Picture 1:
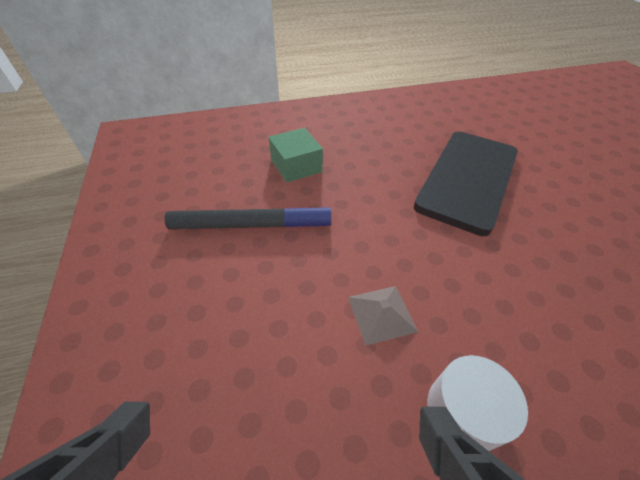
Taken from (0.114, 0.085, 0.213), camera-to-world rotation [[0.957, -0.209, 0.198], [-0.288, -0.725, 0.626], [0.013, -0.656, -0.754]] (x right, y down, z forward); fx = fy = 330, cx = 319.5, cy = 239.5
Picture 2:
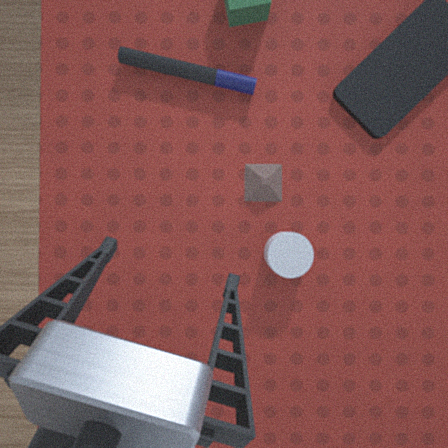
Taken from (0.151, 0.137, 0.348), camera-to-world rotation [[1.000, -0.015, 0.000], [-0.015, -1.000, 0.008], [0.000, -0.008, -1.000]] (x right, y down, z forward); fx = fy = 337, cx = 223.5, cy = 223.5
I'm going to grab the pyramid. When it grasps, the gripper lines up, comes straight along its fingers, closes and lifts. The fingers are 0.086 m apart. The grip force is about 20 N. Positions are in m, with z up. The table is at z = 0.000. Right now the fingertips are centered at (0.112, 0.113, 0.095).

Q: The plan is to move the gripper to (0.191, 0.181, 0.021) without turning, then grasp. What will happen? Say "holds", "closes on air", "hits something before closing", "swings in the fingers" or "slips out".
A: closes on air

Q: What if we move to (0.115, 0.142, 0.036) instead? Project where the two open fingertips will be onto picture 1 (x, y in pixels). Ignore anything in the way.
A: (200, 385) and (368, 387)

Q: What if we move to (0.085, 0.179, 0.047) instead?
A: (135, 326) and (294, 329)
